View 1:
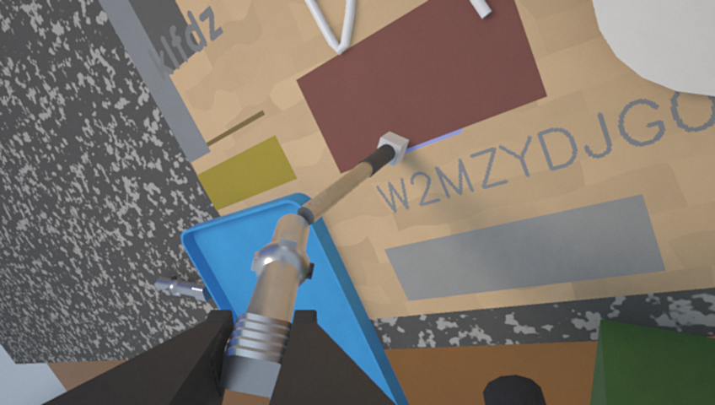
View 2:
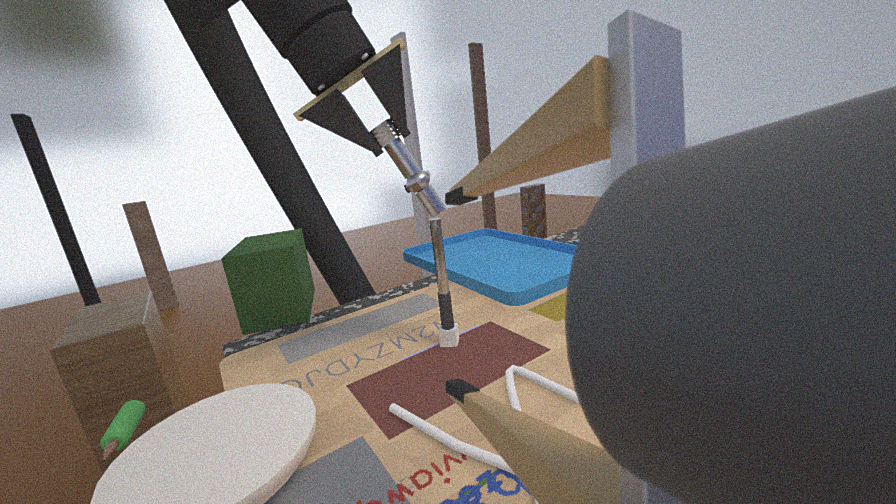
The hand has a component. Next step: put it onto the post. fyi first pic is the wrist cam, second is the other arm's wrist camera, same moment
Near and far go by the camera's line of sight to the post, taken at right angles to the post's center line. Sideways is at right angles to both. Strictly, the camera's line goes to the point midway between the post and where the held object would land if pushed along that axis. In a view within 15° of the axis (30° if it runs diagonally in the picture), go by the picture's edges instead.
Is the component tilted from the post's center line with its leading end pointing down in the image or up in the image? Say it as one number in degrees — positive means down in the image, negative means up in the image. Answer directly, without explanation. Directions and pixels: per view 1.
-18
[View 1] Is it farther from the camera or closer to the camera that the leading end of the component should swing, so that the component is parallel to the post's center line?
closer
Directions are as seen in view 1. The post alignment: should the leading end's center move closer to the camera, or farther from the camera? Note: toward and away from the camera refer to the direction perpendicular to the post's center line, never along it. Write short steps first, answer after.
View 1: leading end at (293, 228), post at (305, 216)
View 2: leading end at (438, 211), post at (434, 218)
Let g be the gap along the axis, d the offset away from view 1's camera, and s the offset downward in view 1
s ≈ 0.7 mm
In view 1 it looks 7.4 mm out along the axis: 0.69 g + 0.72 d = 7.4
In view 2 it looks 5.2 mm out along the axis: 0.98 g + 0.13 d + 0.13 s = 5.2
Solving: g = 4.4 mm, d = 6.1 mm
Answer: closer
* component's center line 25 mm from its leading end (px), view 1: (284, 260)
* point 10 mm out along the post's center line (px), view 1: (292, 226)
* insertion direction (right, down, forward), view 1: [0.45, -0.40, 0.79]
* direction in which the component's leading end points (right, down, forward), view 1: [0.00, -0.44, 0.90]
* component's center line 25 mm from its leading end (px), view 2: (420, 185)
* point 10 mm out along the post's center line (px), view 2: (433, 206)
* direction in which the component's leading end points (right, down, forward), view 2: [0.55, 0.79, 0.29]
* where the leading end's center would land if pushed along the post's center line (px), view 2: (439, 217)
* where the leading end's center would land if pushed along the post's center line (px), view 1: (298, 223)
